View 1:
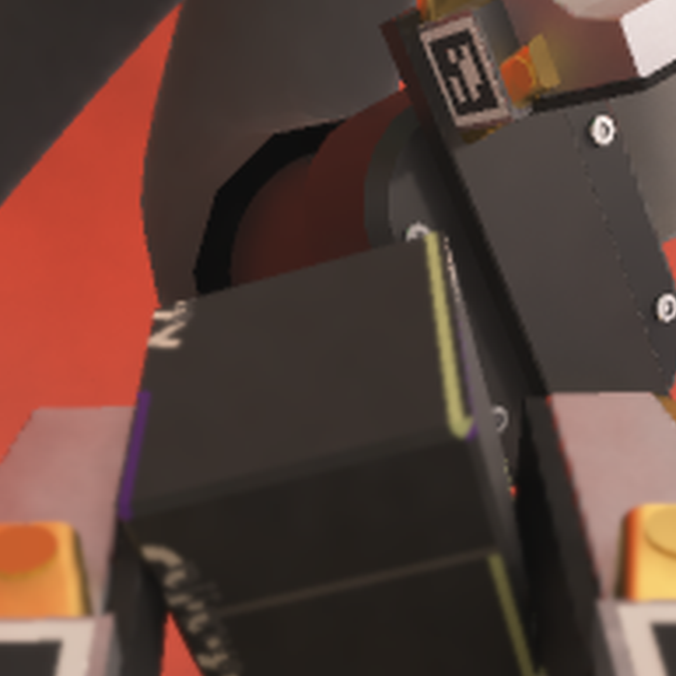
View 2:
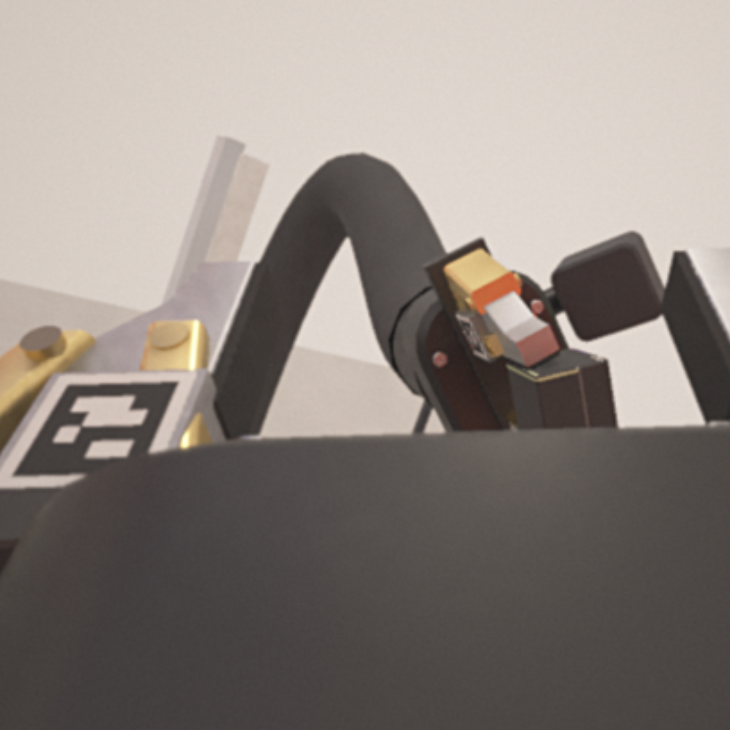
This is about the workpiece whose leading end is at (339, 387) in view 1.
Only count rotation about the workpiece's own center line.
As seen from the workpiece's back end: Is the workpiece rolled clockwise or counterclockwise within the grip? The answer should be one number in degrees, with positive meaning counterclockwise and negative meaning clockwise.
15.6
